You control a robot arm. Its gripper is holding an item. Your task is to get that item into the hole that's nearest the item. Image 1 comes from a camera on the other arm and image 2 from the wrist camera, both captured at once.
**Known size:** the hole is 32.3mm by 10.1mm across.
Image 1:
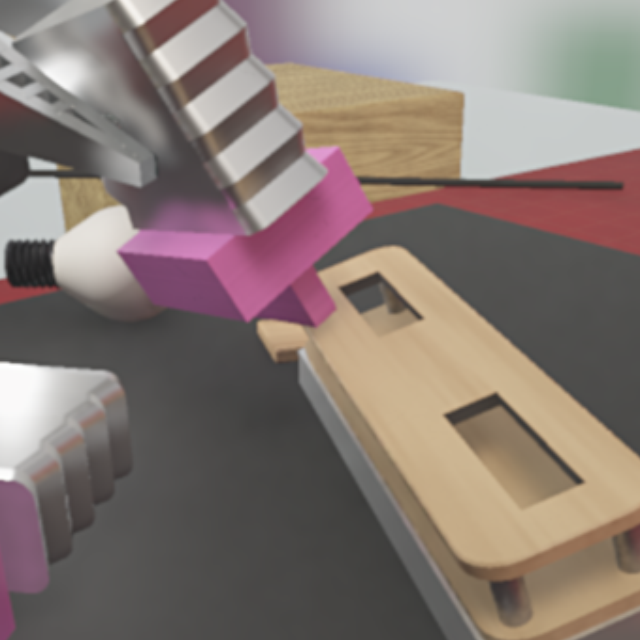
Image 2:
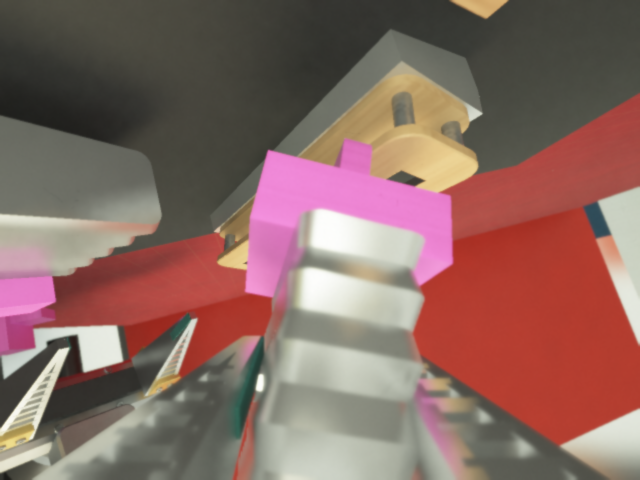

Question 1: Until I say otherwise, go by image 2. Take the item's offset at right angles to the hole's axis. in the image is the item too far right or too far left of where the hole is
too far left
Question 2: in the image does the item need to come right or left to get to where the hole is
right
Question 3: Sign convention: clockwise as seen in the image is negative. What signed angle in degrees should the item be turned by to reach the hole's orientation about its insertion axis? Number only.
-23
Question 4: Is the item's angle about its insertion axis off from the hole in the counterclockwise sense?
Yes.
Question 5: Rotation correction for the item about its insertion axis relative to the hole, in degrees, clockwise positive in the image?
+23
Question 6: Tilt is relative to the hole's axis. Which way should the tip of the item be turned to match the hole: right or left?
Left
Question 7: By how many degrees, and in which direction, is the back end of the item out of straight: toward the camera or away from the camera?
8°, toward the camera
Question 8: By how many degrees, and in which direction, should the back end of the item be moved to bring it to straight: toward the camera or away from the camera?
8°, away from the camera
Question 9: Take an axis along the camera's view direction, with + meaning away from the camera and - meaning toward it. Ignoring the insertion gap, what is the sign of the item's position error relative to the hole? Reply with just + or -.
-
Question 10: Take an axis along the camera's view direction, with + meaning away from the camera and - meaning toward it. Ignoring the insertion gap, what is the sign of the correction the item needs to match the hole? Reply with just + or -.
+
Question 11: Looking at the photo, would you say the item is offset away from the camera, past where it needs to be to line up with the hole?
No
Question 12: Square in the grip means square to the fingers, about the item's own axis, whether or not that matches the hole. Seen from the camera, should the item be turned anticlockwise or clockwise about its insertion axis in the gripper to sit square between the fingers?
Anticlockwise
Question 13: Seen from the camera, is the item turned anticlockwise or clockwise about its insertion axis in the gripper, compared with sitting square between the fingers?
Clockwise
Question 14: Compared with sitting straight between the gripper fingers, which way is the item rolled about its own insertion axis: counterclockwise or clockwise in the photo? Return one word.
clockwise
